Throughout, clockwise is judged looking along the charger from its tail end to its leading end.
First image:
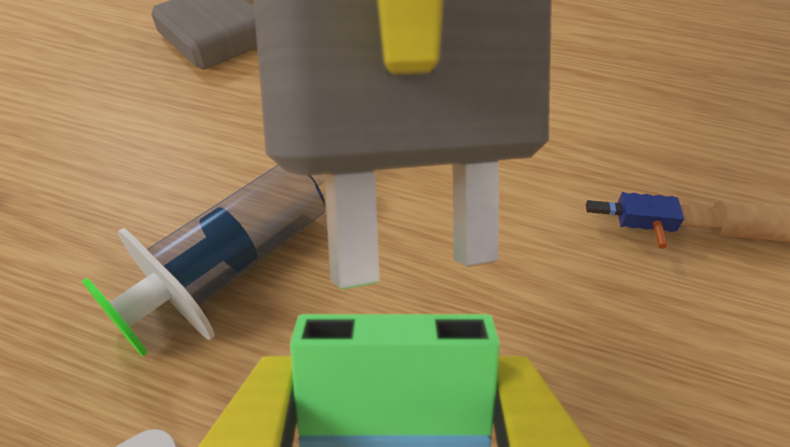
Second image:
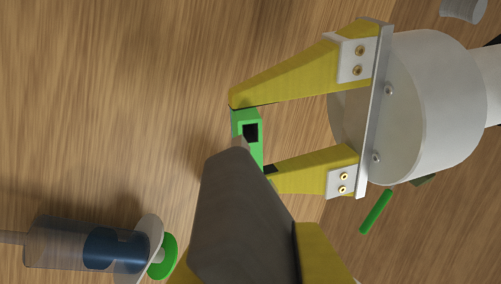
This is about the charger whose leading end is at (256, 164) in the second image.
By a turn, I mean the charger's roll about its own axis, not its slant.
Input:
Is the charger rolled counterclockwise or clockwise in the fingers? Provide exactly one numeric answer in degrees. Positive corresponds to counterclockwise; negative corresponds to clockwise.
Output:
27
